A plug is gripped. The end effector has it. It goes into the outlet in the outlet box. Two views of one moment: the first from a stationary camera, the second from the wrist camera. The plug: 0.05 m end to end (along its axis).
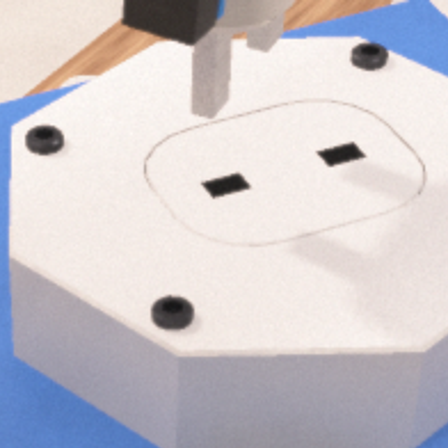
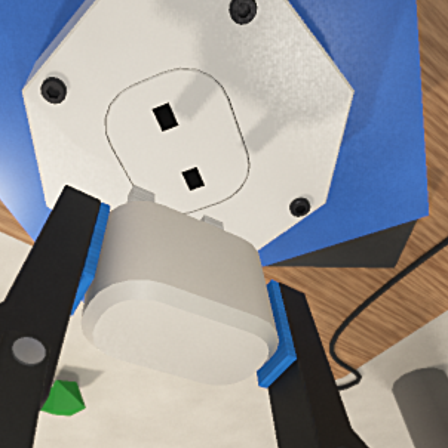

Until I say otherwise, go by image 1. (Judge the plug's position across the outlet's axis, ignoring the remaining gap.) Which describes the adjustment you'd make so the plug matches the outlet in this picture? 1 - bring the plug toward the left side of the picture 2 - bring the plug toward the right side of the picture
2

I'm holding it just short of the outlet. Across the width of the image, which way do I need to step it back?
To the right.

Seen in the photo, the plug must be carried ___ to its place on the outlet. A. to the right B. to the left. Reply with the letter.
A

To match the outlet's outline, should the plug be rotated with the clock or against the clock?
with
